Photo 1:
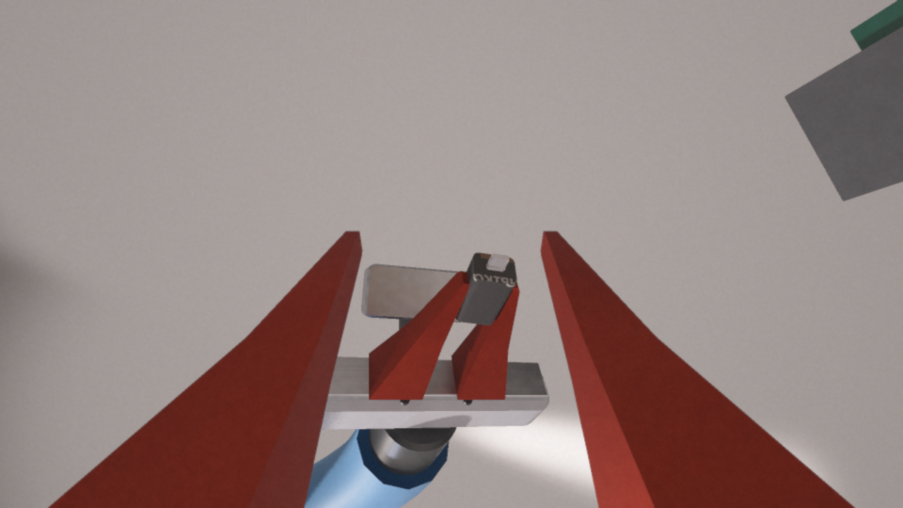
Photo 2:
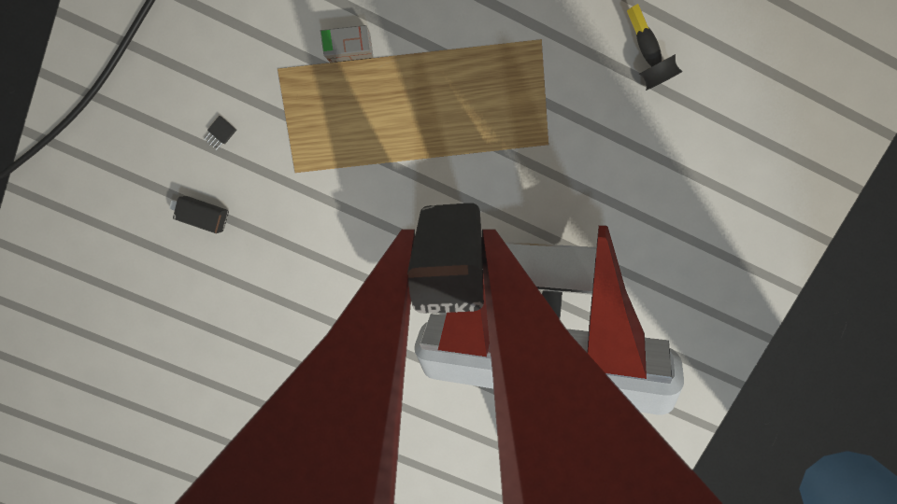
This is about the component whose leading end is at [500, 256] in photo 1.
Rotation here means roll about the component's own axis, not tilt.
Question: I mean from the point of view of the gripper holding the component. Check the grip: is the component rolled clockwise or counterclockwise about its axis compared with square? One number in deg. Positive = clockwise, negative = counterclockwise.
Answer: -6

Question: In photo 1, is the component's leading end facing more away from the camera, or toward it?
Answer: Toward

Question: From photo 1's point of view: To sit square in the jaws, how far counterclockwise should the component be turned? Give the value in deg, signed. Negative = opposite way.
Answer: 6

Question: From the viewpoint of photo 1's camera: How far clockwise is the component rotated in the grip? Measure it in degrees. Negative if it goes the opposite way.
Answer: 6
